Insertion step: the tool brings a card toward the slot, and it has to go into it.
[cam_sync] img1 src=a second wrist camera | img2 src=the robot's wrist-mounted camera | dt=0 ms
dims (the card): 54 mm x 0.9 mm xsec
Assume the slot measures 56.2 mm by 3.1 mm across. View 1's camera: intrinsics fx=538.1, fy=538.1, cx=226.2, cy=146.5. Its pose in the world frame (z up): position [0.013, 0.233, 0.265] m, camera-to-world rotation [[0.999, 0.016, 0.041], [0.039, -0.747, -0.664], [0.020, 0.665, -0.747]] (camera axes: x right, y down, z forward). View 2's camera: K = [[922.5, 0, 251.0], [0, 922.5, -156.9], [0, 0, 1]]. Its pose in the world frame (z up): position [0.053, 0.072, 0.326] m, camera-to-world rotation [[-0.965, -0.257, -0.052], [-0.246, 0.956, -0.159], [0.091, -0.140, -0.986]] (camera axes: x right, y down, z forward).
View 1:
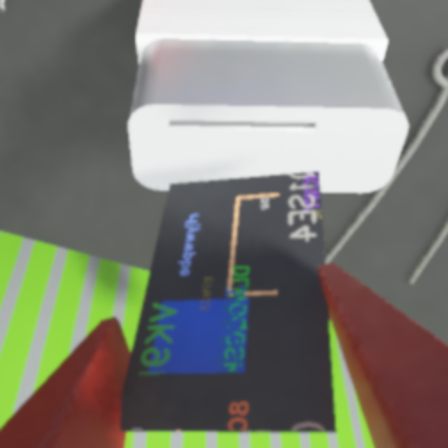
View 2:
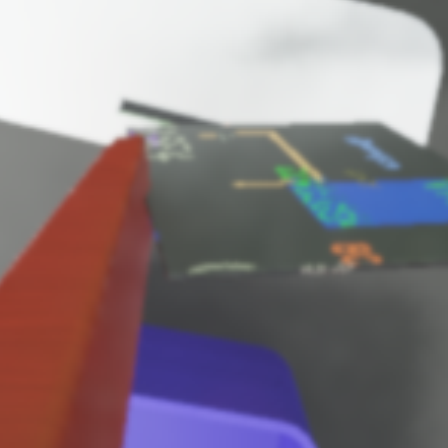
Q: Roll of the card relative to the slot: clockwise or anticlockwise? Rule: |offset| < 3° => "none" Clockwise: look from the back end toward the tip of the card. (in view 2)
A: anticlockwise
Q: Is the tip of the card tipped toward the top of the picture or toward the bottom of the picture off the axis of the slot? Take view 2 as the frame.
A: up
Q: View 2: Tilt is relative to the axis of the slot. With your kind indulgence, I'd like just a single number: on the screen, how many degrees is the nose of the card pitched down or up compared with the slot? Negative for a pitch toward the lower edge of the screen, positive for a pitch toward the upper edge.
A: +2°
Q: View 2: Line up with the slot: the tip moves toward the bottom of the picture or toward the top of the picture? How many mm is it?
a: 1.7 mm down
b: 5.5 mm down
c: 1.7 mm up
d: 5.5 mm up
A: b
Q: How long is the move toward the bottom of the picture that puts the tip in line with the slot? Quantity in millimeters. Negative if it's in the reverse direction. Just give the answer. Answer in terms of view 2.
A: 5.5
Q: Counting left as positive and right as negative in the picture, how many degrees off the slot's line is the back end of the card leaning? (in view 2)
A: -6°
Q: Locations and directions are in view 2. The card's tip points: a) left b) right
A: a
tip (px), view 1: [242, 177]
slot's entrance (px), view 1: [242, 125]
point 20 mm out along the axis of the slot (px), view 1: [244, 161]
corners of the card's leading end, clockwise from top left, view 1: [173, 182], [315, 170], [315, 172], [174, 184]
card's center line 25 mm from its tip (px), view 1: [238, 231]
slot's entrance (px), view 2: [239, 134]
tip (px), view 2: [255, 125]
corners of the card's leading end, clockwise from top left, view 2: [131, 126], [373, 120], [373, 124], [131, 130]
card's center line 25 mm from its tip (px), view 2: [282, 151]
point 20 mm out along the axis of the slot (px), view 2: [246, 150]
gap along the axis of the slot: 22.4 mm
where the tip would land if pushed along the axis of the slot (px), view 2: [246, 109]
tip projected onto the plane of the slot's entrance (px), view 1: [240, 136]
